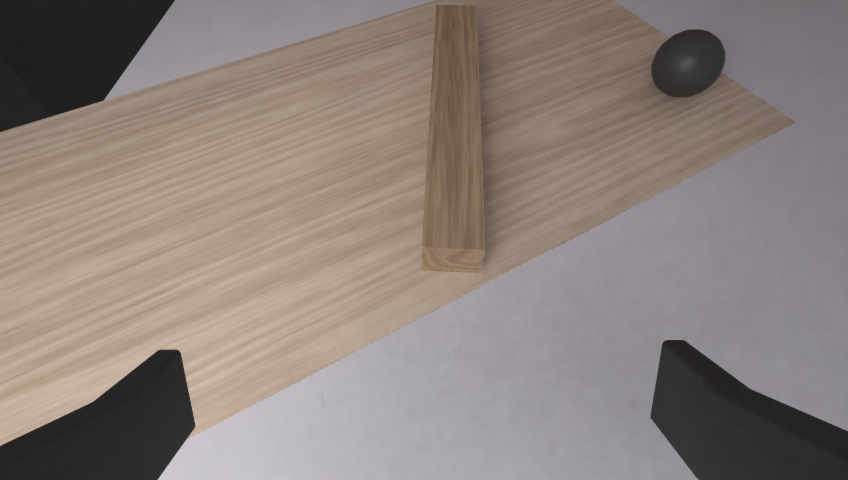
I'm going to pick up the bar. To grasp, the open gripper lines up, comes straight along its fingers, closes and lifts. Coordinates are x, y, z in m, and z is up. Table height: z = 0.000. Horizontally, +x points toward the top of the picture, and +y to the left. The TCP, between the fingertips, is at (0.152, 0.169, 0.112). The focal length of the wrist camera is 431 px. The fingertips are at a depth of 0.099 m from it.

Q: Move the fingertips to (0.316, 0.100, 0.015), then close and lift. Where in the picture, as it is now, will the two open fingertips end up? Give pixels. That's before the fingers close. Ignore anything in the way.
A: (448, 160) and (619, 157)

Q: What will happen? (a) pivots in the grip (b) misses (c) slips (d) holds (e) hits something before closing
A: e
